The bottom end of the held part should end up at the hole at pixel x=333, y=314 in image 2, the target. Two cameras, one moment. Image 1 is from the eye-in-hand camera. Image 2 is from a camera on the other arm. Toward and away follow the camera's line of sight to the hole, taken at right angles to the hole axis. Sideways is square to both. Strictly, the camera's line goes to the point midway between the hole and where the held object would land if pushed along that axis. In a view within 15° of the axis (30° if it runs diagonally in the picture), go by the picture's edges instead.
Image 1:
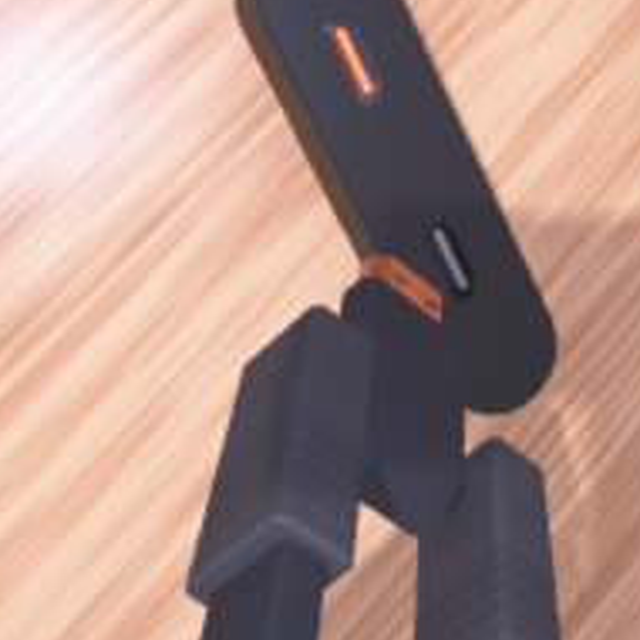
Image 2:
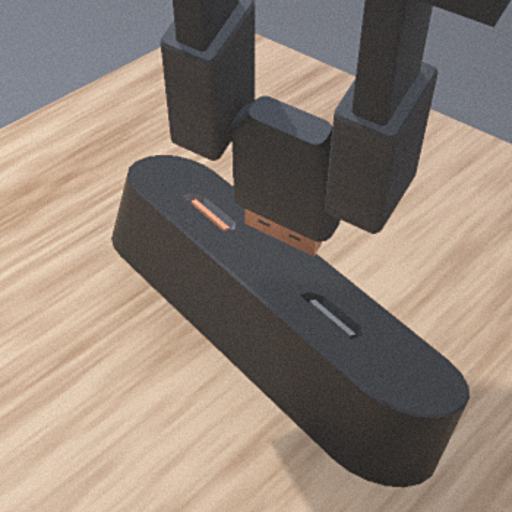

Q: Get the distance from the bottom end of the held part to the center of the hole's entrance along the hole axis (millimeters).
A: 19 mm
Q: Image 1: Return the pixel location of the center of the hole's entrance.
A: (452, 259)
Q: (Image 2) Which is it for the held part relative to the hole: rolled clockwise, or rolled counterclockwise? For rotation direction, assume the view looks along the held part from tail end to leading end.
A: Counterclockwise
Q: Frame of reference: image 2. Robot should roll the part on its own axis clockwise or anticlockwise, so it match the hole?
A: clockwise
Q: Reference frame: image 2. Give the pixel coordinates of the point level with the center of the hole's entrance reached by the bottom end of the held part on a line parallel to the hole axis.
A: (258, 308)
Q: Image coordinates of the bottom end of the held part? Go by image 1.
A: (405, 283)
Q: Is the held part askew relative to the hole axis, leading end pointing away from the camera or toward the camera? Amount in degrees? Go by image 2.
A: Away, 32°
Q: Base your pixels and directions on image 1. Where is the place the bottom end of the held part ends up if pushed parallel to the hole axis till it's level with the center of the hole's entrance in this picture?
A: (367, 263)
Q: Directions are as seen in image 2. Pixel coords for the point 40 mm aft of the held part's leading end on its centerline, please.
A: (289, 123)
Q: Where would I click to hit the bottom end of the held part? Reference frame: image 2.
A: (285, 230)
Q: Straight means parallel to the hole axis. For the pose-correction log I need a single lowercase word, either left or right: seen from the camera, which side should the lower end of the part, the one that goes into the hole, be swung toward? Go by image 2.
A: left
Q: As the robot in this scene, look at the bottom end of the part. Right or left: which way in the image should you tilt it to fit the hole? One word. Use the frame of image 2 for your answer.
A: left
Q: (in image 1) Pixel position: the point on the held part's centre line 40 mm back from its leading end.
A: (392, 492)
